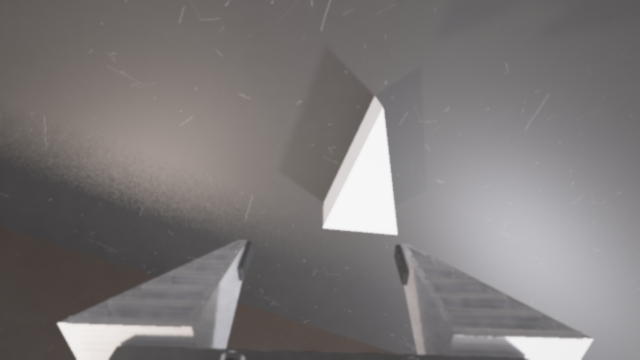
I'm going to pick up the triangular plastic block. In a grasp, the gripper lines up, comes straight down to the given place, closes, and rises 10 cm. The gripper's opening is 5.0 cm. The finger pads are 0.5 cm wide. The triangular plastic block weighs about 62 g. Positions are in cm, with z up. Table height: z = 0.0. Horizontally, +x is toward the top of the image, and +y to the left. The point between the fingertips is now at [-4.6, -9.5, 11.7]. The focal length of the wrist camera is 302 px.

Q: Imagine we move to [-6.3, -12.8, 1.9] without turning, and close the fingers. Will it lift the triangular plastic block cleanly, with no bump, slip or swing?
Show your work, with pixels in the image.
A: Open fingertips: [337, 172] and [413, 174]
Their height above the table: 1.9 cm
Way in: clear.
The fingers overlap it by 1.4 cm from their tips.
Width at the pads: 2.8 cm
Once gripped, the pads press on it about 15° from head-on.
Weight: about 62 g
Center of mass: [364, 183], 0.9 cm horizontally from the middle of where it's gripped
The pads can hold that.
Answer: Yes

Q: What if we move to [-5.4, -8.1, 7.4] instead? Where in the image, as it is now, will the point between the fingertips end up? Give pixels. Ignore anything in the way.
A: [297, 204]

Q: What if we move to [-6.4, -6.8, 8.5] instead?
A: [267, 234]

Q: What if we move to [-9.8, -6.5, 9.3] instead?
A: [264, 298]

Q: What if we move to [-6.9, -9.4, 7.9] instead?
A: [323, 236]

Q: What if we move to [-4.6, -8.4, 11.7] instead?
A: [294, 247]

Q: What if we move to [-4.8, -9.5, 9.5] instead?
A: [324, 217]

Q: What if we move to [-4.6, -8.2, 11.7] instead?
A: [286, 247]

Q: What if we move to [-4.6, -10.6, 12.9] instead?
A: [358, 273]
